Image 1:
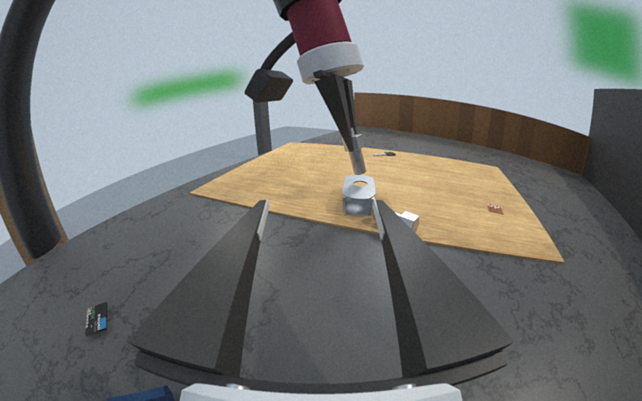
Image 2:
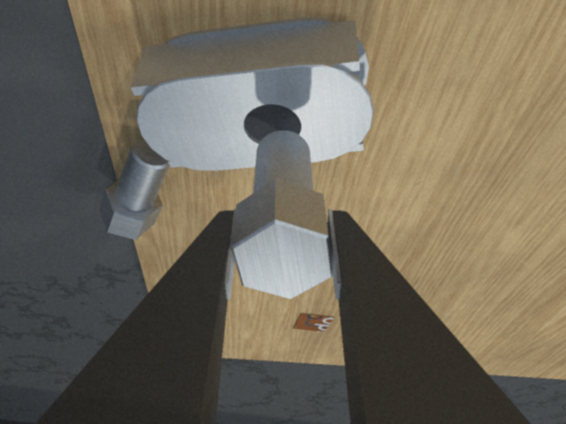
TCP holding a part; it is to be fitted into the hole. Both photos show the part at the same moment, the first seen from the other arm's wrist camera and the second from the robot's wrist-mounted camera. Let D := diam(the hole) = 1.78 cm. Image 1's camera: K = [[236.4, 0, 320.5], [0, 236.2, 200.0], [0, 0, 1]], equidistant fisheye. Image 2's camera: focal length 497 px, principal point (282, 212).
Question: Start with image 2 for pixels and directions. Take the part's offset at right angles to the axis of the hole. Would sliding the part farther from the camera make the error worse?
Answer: No
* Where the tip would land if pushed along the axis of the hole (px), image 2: (284, 124)
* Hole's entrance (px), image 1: (360, 183)
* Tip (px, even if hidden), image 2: (283, 152)
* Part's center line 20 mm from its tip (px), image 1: (356, 157)
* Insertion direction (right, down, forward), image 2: [0.03, -0.80, 0.60]
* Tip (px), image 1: (360, 173)
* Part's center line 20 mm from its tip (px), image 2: (283, 193)
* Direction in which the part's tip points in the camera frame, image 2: [0.00, -0.61, 0.79]
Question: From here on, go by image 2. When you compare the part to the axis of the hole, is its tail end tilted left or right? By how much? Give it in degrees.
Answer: 1° right
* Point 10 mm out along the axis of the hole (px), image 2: (270, 150)
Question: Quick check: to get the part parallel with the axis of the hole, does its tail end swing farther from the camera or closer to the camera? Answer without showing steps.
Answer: Farther
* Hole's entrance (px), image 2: (272, 126)
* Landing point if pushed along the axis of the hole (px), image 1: (360, 182)
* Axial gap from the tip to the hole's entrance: 1.2 cm
